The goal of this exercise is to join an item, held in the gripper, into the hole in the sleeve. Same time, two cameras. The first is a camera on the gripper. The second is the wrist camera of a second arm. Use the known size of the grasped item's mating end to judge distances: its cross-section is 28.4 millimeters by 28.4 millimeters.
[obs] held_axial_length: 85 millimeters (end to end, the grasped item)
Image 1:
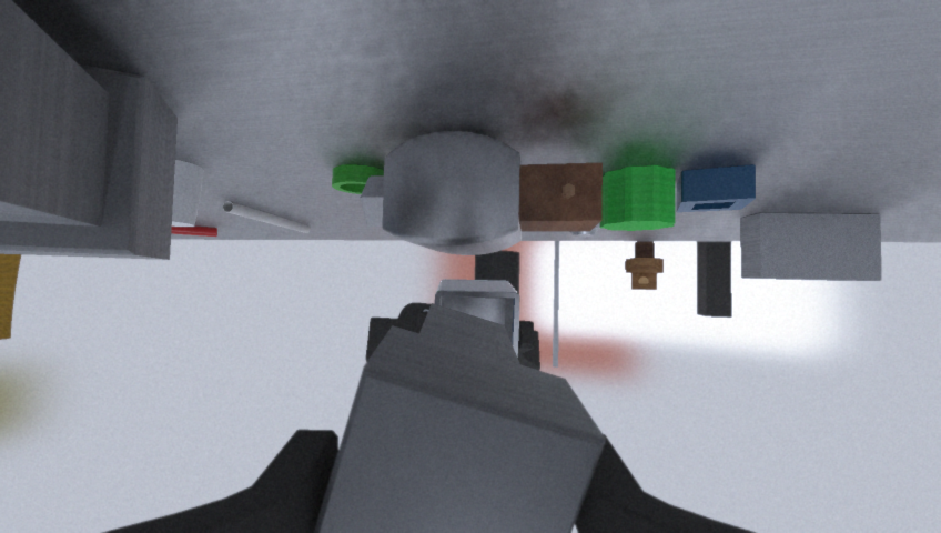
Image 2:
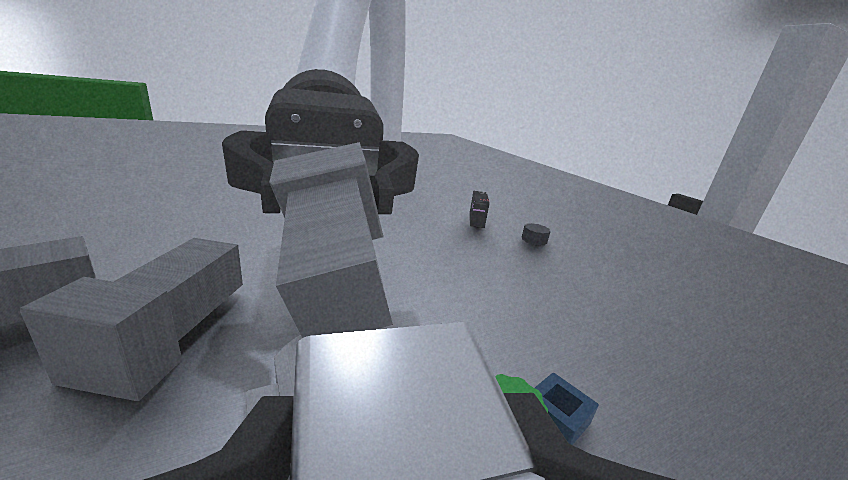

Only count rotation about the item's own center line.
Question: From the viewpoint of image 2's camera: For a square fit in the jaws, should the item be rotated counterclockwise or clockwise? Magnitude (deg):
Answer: clockwise, 16.3 deg

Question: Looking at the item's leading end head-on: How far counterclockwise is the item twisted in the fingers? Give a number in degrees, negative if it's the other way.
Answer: 16.3

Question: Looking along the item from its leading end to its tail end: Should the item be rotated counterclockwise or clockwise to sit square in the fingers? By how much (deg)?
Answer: clockwise, 16.3 deg
